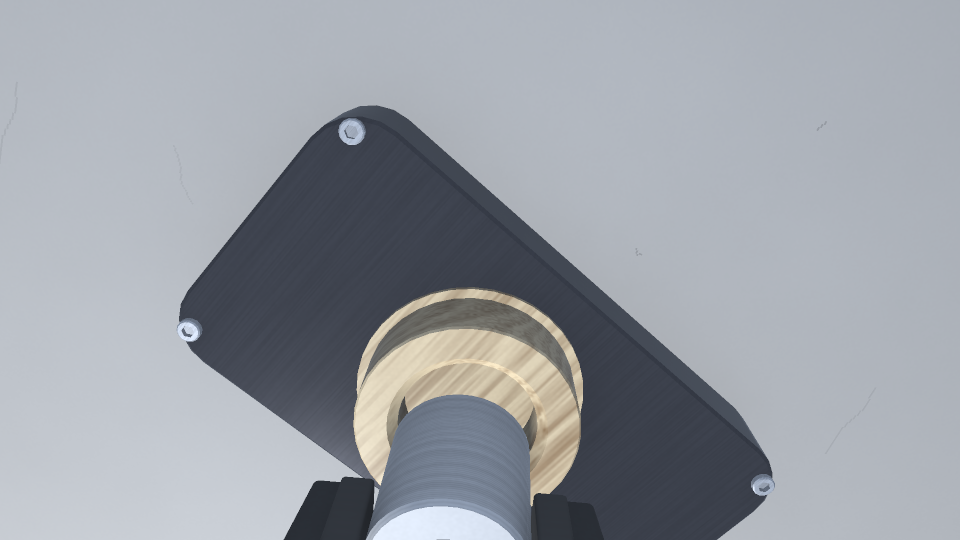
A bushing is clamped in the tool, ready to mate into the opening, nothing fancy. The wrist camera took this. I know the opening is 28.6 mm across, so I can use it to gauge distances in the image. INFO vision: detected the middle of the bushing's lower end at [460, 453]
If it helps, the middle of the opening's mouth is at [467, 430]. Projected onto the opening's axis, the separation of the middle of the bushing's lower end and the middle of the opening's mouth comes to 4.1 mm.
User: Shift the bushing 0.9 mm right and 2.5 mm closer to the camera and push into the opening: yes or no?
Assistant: No. Tilt the bushing's tail end 3° closer to the camera, pivoting on its leading end. Then make that move, and slide it straight in.
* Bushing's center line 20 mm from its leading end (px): [451, 526]
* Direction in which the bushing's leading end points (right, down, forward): [0.06, -0.39, 0.92]
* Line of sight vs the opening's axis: 33°
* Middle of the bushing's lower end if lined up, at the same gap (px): [466, 442]
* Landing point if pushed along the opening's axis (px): [461, 441]
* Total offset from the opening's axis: 2.6 mm
